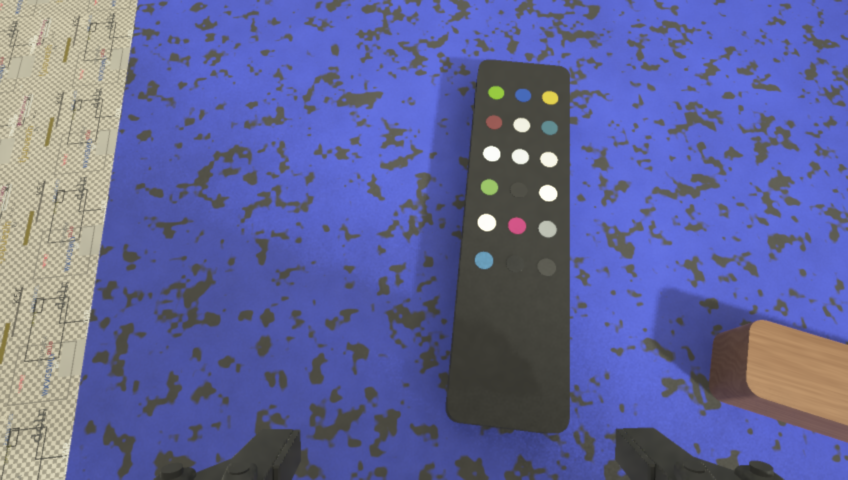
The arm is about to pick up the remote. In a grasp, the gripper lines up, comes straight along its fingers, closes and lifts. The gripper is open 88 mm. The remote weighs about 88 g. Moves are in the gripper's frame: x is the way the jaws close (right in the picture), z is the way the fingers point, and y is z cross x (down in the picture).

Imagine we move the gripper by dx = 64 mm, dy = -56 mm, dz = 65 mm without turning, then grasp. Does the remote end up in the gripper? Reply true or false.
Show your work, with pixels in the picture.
Open fingertips: (494, 234) and (708, 234)
Their height above the table: 9 mm
Way in: a finger hits the remote at (471, 247).
Answer: false
